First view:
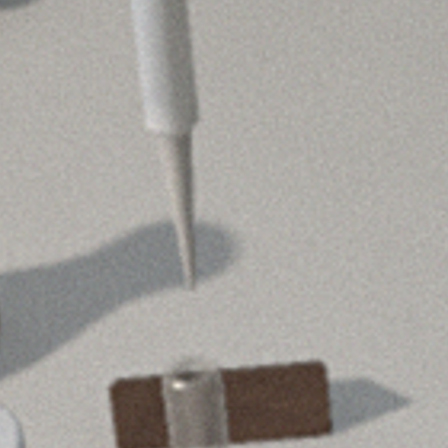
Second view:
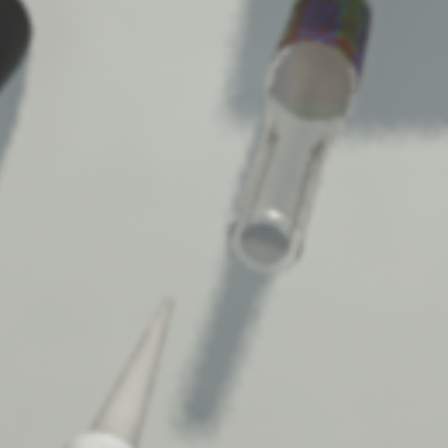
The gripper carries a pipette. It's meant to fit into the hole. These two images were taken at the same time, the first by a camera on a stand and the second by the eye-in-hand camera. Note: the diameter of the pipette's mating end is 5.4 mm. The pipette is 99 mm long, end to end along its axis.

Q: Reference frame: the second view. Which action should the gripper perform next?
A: Move the pipette 8.4 mm to the right and 1.3 mm away from the viewer. Then slide it straight in.
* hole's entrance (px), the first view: (191, 369)
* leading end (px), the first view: (192, 289)
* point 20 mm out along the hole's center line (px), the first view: (178, 264)
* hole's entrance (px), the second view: (264, 244)
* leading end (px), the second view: (169, 298)
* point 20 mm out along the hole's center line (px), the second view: (237, 332)
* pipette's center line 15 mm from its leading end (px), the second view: (138, 377)
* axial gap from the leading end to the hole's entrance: 20.2 mm
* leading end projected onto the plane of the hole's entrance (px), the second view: (203, 212)
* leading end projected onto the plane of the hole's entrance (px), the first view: (204, 397)
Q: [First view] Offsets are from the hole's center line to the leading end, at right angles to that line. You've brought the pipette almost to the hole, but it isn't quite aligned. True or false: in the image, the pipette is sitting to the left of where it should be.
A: False
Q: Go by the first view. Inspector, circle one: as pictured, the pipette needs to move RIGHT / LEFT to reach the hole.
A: Left
